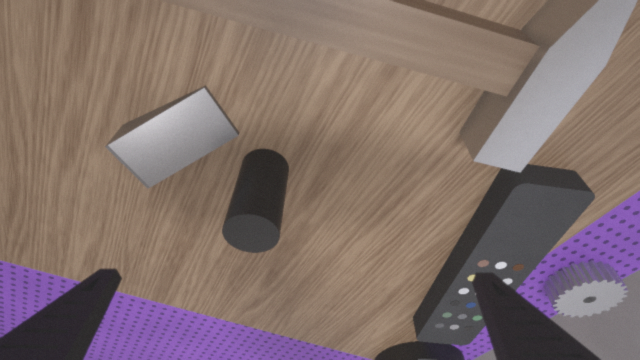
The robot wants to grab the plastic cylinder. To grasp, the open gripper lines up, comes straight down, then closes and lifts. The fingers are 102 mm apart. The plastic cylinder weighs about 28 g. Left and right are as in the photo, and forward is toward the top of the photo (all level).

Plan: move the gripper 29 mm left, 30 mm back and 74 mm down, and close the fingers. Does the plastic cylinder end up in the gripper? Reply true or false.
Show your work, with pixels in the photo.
Open fingertips: (148, 184) and (354, 185)
Their height above the table: 32 mm
Way in: clear.
The fingers overlap it by 19 mm from their tips.
They meet a corner or a slope.
That's too steep for friction to hold.
Answer: false
